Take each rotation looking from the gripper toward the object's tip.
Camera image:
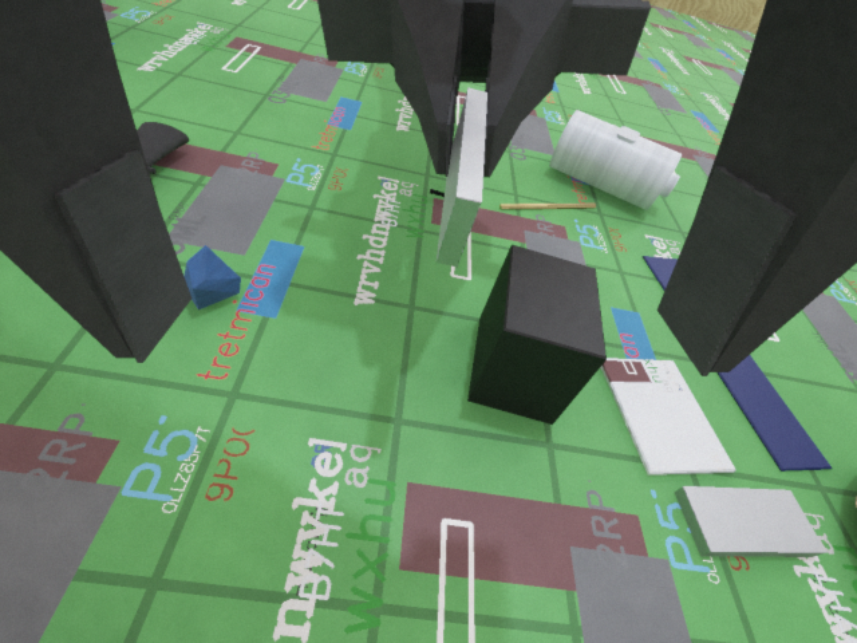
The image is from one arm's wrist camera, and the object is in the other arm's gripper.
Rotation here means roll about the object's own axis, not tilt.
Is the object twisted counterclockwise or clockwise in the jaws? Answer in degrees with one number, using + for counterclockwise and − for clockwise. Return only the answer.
11
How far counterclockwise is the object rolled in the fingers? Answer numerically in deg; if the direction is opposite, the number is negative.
11
